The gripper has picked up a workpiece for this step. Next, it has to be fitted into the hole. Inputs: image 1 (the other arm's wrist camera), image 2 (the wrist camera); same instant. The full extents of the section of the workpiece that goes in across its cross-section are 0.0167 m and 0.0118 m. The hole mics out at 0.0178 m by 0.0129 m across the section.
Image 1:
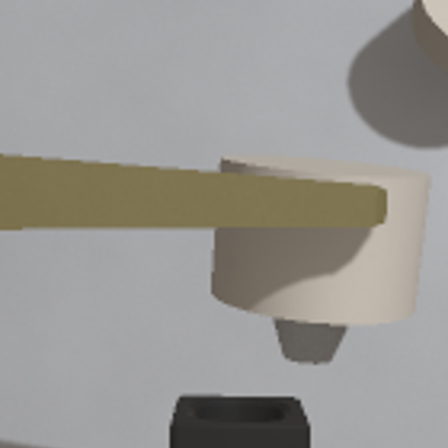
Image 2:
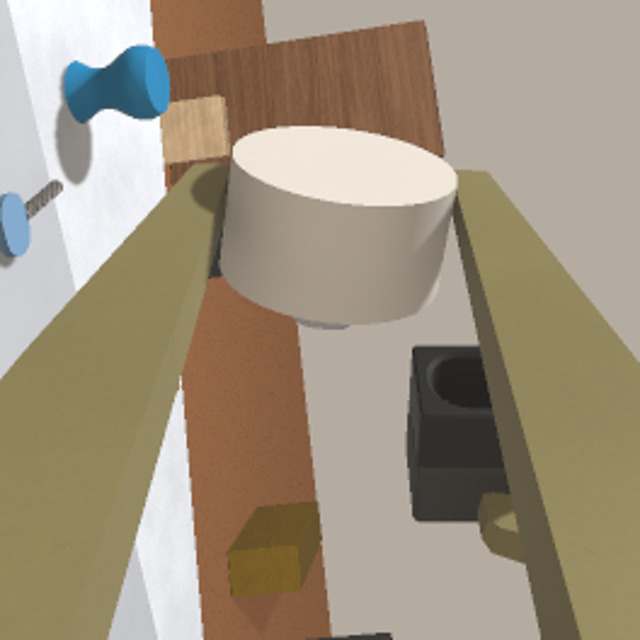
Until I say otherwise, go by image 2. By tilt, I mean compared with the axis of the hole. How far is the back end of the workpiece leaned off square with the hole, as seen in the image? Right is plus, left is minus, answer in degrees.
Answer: 6°
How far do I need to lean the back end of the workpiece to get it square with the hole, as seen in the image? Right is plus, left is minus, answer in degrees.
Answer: -6°
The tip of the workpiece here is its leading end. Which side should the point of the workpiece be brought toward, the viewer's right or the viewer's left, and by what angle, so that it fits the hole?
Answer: The viewer's right, 6°
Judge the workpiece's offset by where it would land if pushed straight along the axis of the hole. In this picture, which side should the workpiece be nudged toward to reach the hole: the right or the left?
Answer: It should be nudged toward the right.
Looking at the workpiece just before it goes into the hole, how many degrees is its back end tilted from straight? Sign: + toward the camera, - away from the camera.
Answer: -4°
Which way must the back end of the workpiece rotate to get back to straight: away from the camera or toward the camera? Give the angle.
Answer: Toward the camera, 4°
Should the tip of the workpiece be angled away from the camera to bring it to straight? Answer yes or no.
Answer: yes
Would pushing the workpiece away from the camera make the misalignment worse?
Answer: Yes
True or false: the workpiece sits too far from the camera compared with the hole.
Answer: True
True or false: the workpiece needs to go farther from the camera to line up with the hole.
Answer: False
